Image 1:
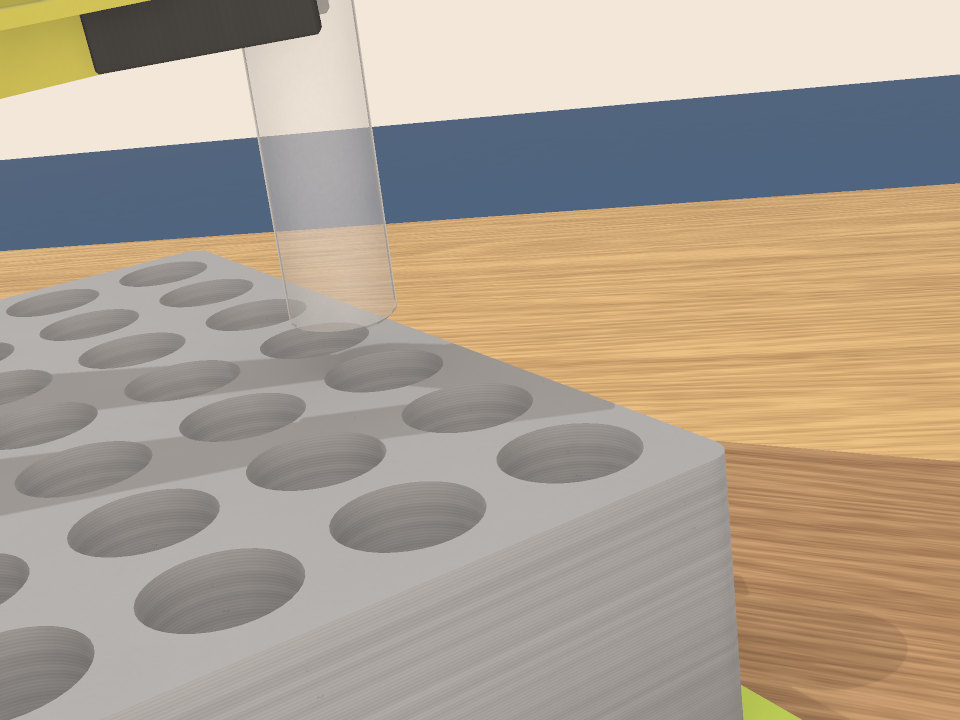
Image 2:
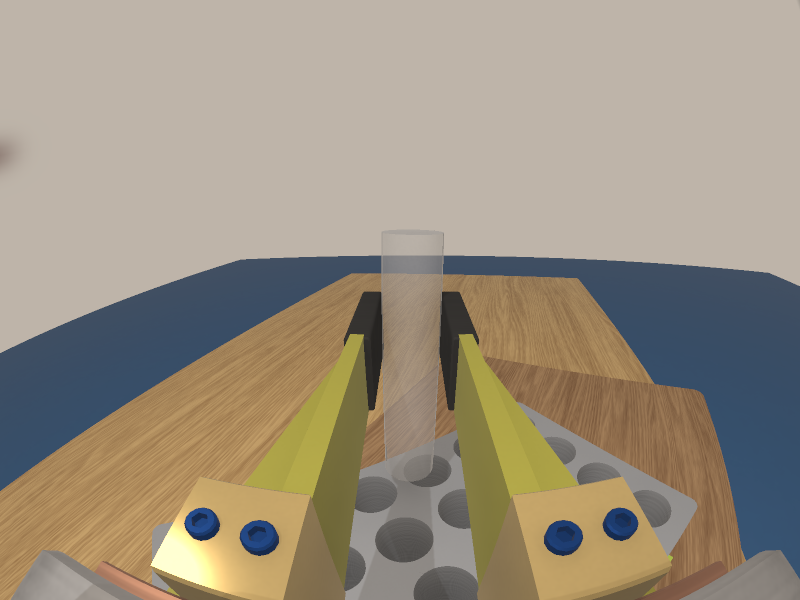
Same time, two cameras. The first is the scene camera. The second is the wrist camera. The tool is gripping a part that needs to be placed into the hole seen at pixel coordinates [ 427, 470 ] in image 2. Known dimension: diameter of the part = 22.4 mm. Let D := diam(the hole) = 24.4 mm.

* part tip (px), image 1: (344, 316)
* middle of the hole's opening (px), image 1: (383, 370)
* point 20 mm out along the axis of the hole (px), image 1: (369, 275)
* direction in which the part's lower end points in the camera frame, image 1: [0.11, 0.92, 0.38]
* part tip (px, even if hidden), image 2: (409, 466)
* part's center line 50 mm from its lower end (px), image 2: (410, 377)
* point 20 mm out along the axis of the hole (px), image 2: (426, 441)
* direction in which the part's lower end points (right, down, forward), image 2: [-0.01, 0.96, 0.28]
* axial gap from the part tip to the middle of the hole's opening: 9.9 mm
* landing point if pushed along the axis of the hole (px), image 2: (410, 480)
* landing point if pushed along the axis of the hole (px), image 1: (351, 361)
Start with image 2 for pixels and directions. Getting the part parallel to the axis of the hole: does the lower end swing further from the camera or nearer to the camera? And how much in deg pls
further, 1°
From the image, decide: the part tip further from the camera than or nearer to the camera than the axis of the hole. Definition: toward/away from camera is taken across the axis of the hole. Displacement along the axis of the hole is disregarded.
nearer
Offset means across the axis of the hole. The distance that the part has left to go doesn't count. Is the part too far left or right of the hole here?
left
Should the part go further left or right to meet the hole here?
right
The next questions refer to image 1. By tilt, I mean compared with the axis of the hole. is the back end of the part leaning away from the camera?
no
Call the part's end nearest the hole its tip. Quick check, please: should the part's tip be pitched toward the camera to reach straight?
Yes
